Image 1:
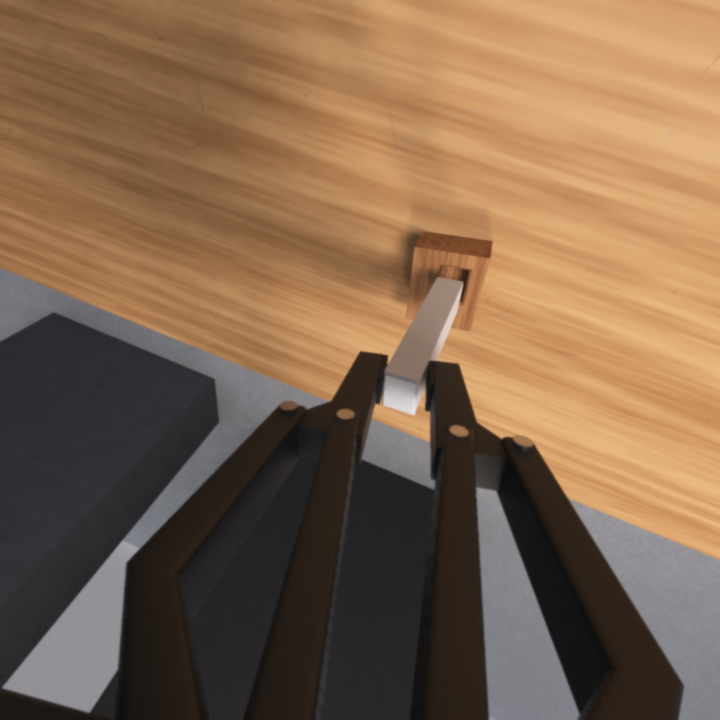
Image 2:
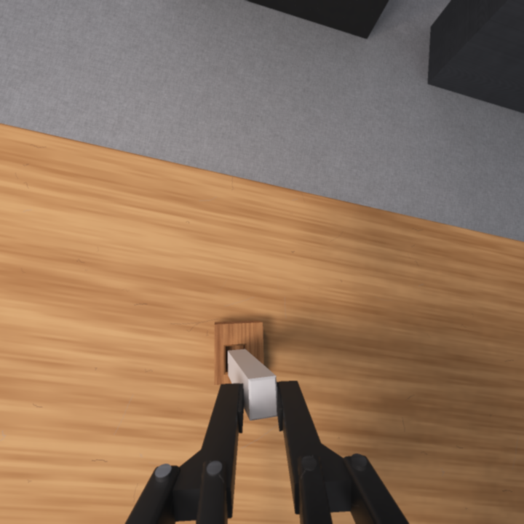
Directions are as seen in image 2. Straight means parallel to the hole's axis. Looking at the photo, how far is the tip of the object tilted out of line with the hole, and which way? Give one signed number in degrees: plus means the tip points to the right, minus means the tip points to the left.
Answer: -5°

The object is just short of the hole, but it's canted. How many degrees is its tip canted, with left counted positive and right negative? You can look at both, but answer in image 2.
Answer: +5°

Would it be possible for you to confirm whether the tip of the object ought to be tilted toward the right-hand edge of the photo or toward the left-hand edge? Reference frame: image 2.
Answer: It ought to be tilted toward the right-hand edge.
